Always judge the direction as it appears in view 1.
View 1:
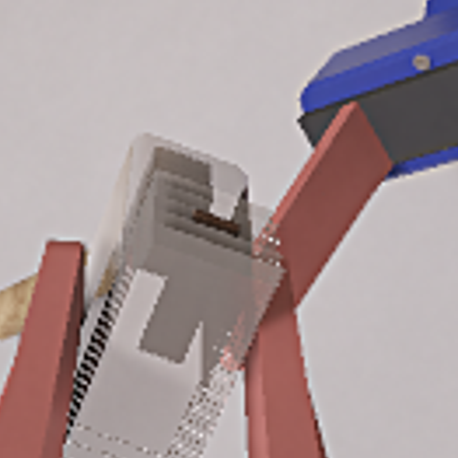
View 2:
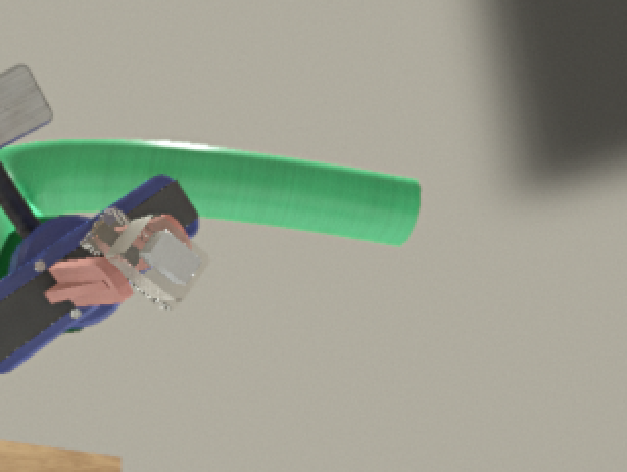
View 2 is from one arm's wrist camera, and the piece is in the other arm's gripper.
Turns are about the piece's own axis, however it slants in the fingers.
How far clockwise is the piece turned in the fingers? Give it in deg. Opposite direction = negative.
18

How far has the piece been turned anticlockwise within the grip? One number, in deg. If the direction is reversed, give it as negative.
-18
